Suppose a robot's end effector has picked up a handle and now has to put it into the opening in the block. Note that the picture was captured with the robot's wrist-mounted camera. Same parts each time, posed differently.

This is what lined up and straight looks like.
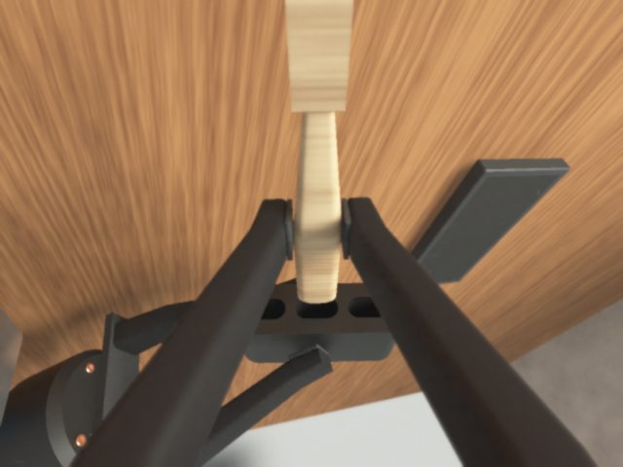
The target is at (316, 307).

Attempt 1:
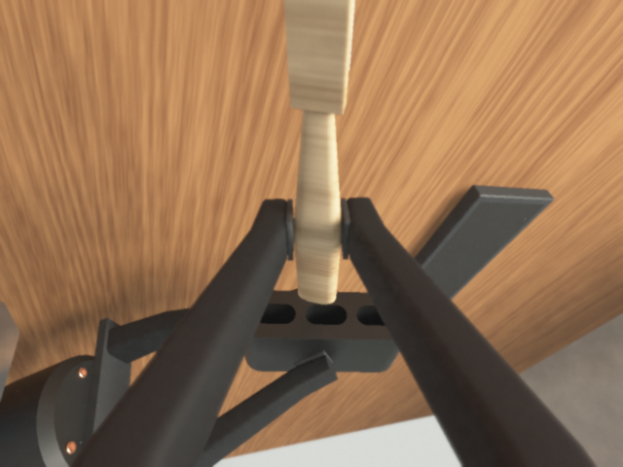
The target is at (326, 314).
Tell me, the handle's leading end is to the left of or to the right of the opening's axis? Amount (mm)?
5.1 mm left

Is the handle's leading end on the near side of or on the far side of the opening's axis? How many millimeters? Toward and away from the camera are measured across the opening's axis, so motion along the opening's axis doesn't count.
1.1 mm to the near side

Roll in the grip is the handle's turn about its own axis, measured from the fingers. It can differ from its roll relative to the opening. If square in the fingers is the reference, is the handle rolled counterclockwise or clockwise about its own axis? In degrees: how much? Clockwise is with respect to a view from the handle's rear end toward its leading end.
13.8 deg clockwise

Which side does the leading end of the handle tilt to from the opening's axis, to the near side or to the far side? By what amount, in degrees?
5.1 deg to the far side

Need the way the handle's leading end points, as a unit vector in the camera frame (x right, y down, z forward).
[0.01, 0.57, 0.82]

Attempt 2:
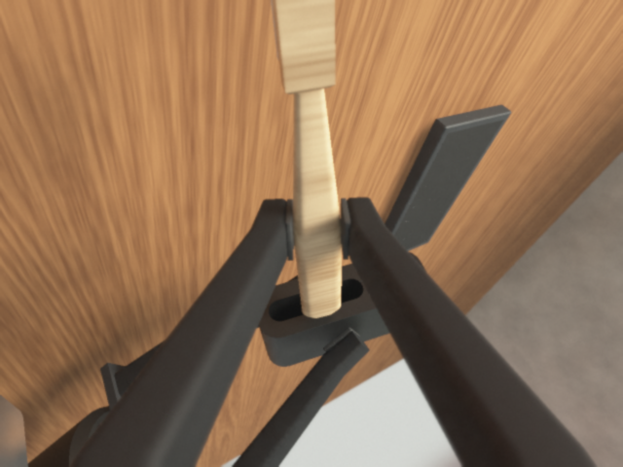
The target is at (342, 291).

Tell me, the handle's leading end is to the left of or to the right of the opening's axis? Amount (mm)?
7.3 mm left

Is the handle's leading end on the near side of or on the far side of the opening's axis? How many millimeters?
11.5 mm to the near side

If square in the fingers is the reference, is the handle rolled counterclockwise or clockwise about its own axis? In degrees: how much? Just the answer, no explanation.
13.7 deg counterclockwise

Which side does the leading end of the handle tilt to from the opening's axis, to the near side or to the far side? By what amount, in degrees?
7.9 deg to the near side

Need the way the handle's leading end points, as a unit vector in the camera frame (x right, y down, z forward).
[0.05, 0.68, 0.73]
